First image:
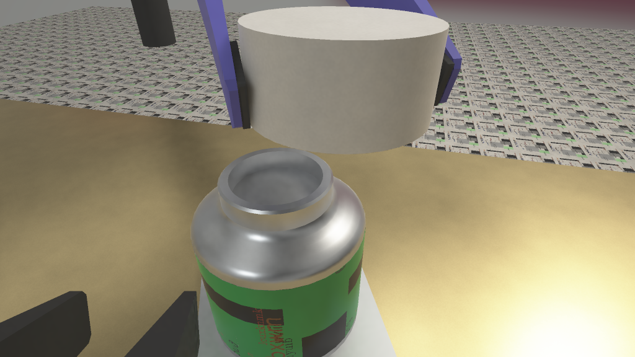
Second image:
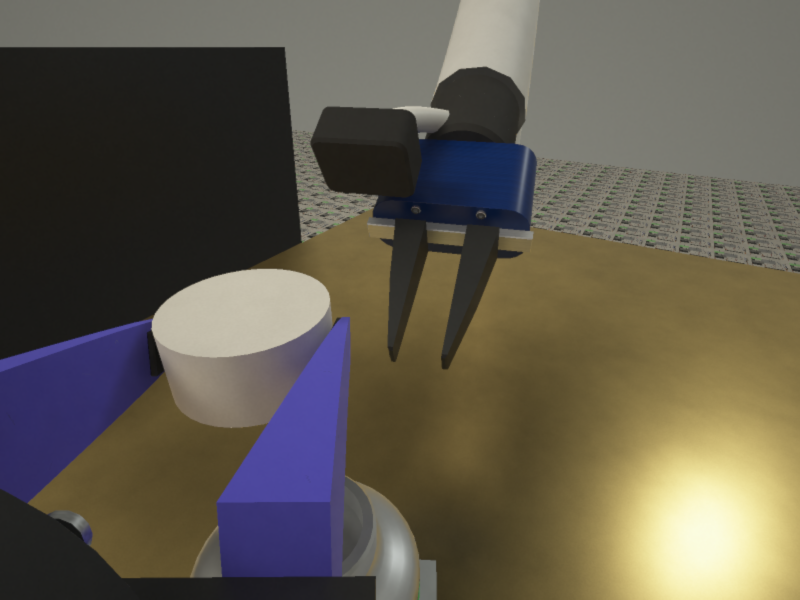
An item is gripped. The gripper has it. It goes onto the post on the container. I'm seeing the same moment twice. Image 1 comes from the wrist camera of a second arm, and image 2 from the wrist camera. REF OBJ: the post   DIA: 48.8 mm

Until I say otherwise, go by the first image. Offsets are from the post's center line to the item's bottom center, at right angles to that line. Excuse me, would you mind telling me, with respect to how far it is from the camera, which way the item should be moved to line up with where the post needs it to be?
Farther from the camera
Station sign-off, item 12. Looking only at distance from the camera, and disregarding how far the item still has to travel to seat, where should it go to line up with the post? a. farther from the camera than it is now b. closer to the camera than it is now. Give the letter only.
a
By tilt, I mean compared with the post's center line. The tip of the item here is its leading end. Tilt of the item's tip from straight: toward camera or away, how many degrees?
Toward, 2°
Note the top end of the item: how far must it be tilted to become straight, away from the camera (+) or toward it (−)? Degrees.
-2°
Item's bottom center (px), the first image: (337, 112)
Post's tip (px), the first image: (275, 175)
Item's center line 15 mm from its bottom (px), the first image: (340, 61)
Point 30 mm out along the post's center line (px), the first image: (270, 109)
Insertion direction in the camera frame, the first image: [0.01, 0.82, 0.57]
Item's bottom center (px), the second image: (257, 371)
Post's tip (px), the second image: (301, 523)
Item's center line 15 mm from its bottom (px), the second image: (250, 335)
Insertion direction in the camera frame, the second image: [-0.01, 0.89, 0.46]
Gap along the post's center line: 39.5 mm
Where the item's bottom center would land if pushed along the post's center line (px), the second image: (270, 456)
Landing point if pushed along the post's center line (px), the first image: (334, 212)
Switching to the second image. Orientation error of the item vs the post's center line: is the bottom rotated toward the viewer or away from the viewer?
Away
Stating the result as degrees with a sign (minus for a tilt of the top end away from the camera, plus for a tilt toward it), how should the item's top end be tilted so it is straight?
-2°
